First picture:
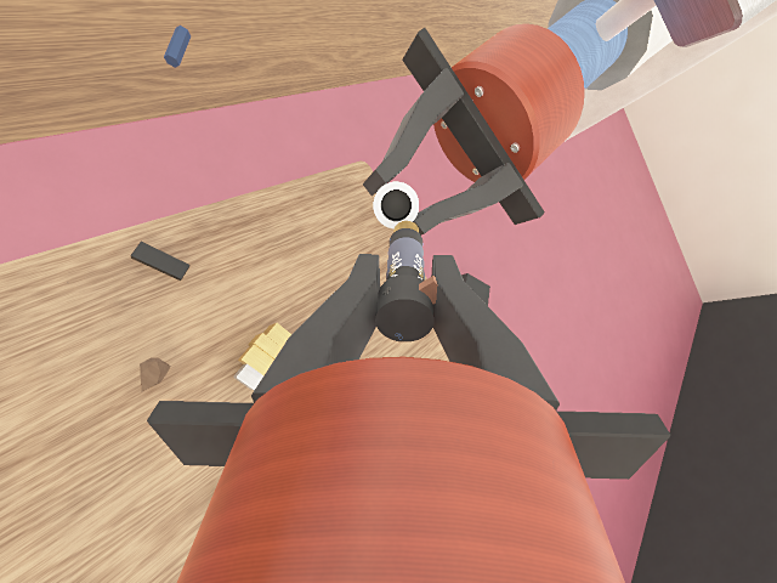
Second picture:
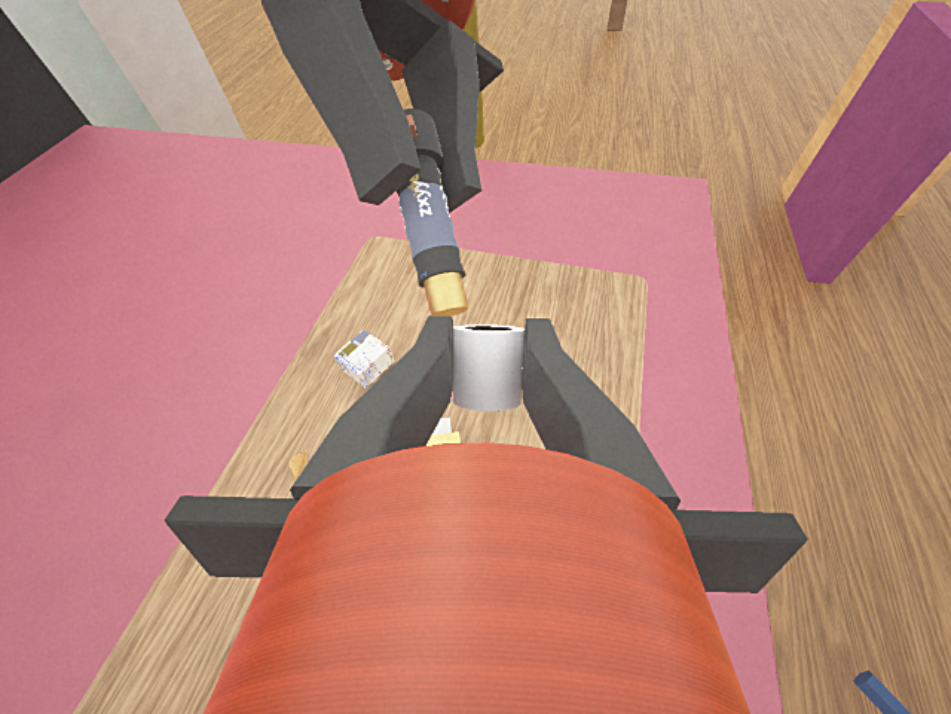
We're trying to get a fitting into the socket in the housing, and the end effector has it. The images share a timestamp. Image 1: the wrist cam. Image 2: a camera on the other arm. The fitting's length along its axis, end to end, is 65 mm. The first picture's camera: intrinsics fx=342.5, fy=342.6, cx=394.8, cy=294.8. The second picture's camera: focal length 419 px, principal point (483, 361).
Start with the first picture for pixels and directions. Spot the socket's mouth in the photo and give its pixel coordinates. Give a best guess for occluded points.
(396, 205)

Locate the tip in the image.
(406, 231)

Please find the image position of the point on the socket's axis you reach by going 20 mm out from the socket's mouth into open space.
(396, 208)

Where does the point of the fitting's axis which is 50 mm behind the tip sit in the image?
(405, 295)

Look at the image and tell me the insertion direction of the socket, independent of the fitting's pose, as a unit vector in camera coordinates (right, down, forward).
[0.00, -0.30, 0.95]

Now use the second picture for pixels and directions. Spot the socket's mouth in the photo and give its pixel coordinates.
(488, 328)

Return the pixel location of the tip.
(450, 312)

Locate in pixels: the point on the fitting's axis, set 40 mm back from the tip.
(421, 198)

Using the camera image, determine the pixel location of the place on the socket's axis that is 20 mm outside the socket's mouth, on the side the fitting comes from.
(490, 264)

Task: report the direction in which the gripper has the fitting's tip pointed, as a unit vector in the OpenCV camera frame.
[0.24, 0.97, -0.08]

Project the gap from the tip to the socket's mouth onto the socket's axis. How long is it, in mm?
4.4 mm

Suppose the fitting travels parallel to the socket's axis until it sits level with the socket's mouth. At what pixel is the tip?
(450, 326)

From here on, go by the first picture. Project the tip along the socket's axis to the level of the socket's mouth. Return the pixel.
(406, 230)

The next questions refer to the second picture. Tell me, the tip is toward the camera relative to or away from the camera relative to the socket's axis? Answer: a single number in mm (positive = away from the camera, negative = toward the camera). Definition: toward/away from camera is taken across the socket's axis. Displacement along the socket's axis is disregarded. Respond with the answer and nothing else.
4.3

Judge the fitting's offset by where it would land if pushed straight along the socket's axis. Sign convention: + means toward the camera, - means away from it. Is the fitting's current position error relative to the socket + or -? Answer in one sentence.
The error is -.

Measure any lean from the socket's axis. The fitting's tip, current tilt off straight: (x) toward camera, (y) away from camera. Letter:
x

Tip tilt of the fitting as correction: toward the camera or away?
As correction, the tip should be tilted 15.8° away from the camera.

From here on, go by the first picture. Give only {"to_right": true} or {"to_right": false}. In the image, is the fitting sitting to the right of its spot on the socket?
{"to_right": true}

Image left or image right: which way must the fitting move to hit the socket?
Image left

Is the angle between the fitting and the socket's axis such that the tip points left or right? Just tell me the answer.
right

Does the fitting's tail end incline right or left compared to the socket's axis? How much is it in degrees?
left, 1.7 deg
